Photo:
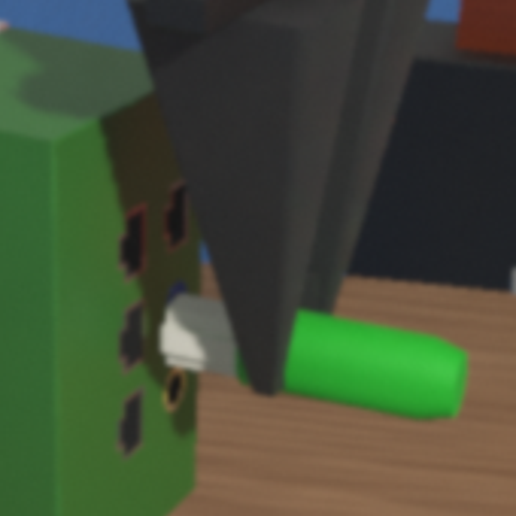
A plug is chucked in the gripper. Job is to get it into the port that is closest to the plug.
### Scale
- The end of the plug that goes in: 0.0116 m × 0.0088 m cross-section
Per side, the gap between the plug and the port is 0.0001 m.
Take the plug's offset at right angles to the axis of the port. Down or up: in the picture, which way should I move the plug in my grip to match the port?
down
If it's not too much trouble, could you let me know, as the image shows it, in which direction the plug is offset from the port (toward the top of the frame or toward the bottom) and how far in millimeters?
Toward the top of the frame, 3.0 mm
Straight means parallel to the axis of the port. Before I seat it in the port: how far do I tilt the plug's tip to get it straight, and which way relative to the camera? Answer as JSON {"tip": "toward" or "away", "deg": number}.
{"tip": "away", "deg": 4}
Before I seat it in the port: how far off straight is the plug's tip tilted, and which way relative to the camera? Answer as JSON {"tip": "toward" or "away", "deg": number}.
{"tip": "toward", "deg": 4}
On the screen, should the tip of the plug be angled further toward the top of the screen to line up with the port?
Yes
